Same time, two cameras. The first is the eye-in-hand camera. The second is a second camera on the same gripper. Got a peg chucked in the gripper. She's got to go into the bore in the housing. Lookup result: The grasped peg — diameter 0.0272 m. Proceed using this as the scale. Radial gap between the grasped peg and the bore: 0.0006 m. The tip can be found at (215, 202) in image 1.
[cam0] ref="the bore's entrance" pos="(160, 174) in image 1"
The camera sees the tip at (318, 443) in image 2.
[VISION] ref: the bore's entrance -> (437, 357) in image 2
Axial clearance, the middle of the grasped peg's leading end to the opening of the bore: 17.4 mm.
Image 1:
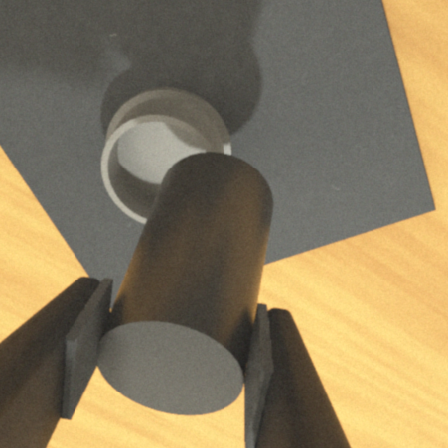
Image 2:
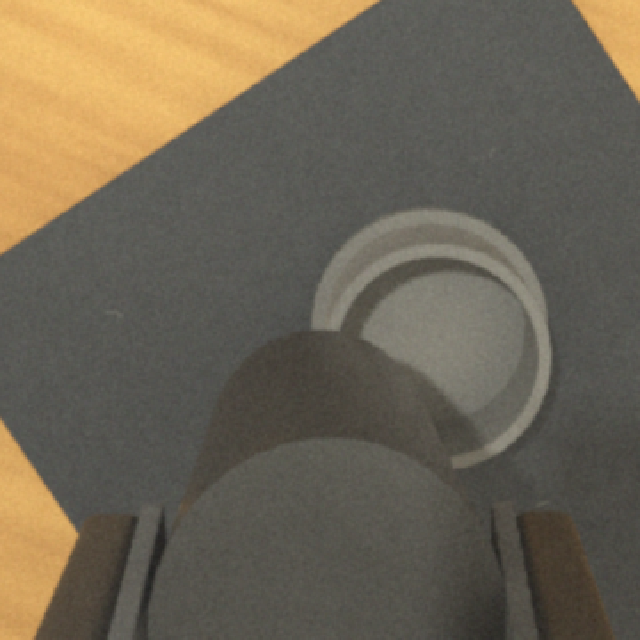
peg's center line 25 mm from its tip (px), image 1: (196, 274)
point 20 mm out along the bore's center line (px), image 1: (145, 211)
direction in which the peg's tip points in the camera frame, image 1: [0.18, -0.74, 0.65]
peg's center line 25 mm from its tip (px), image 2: (322, 511)
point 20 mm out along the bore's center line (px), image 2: (451, 417)
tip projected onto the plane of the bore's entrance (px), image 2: (321, 388)
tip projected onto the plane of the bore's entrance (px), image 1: (222, 171)
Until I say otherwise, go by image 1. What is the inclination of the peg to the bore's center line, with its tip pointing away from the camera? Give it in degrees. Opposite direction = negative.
-10
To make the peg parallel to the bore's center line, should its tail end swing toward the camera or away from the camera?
toward
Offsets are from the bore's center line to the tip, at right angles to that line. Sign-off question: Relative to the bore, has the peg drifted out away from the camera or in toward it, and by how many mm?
In toward the camera, 6.6 mm
